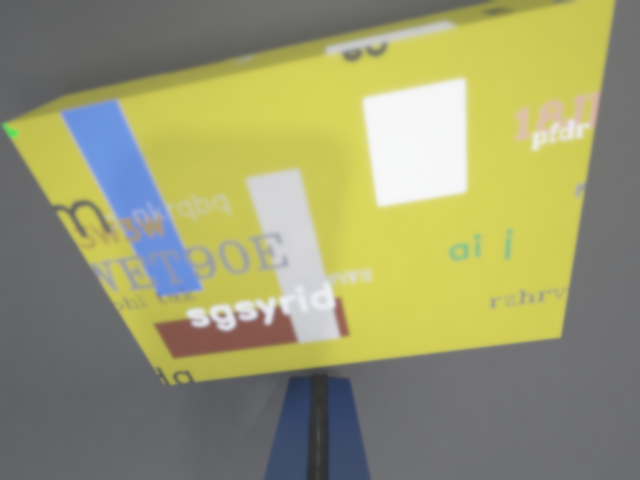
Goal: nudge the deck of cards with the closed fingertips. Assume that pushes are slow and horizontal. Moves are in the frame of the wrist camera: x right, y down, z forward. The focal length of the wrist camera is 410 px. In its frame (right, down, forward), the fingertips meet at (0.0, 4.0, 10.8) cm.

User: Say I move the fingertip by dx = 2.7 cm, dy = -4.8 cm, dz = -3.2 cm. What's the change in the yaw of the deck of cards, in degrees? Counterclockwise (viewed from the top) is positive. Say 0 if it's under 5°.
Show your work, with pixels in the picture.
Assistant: The push goes from (319, 392) to (463, 196).
In the picture, it goes mostly up.
The center of mass is at (324, 222).
The push's line passes right of the center of mass.
Pushing up, right of the center of mass, turns it counterclockwise.
Answer: 33
